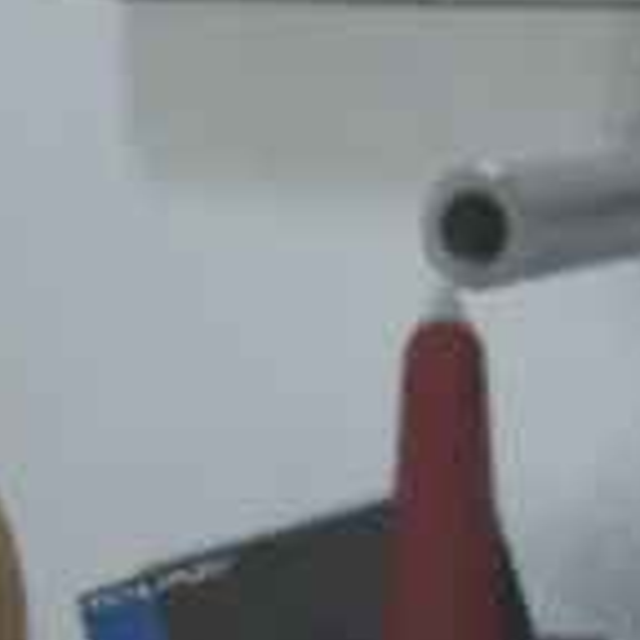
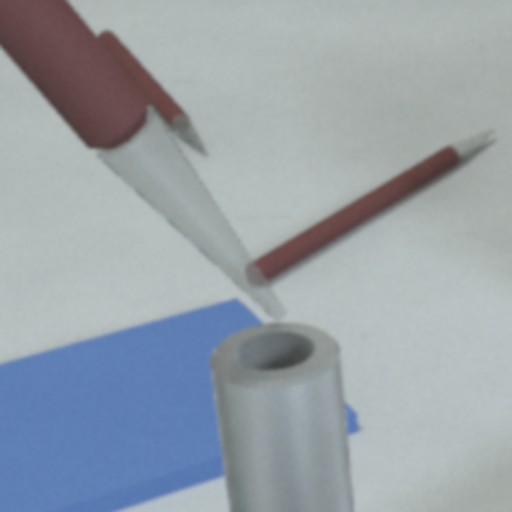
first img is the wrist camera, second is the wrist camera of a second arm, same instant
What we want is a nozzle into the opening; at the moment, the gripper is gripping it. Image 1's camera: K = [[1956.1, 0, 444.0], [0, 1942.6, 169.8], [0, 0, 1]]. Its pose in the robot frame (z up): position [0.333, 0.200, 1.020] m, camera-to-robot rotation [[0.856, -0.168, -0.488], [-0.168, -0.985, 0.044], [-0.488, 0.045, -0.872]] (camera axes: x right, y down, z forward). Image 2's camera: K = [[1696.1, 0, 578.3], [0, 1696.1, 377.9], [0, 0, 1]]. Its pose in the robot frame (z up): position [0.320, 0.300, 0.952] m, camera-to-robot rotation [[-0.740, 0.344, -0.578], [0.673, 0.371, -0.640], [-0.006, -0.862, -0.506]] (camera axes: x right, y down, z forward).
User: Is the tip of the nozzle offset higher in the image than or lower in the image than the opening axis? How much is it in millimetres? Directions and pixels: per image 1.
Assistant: lower, 3.6 mm
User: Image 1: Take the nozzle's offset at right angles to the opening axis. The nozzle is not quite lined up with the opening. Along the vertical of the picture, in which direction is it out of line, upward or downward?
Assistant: Downward
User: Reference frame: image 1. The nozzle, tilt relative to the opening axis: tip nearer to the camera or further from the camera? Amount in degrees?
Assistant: further, 27.2 degrees
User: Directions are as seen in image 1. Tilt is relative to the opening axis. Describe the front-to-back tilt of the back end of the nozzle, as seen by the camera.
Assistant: Leaning toward the camera
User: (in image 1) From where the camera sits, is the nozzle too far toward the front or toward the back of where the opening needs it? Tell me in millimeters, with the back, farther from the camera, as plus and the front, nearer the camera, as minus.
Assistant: +3.0 mm
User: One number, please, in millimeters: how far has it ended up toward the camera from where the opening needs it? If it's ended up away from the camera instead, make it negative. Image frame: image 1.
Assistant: -3.0 mm
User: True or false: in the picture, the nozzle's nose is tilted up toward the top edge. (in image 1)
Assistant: True
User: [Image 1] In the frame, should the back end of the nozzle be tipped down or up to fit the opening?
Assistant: up
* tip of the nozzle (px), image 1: (444, 280)
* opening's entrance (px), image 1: (473, 228)
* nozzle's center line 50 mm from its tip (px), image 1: (444, 535)
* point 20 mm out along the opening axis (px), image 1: (331, 249)
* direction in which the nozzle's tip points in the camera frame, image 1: [0.00, -0.21, 0.98]
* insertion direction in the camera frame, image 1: [0.49, -0.04, 0.87]
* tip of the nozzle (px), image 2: (281, 316)
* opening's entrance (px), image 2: (274, 350)
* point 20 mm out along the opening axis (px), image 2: (247, 101)
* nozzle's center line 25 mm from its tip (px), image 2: (69, 66)
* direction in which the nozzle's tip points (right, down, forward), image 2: [0.50, 0.68, 0.53]
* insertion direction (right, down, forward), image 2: [0.01, 0.86, 0.51]
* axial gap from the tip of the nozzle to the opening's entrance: 0.4 mm
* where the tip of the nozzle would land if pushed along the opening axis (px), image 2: (281, 321)
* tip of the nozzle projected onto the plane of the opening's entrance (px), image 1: (447, 280)
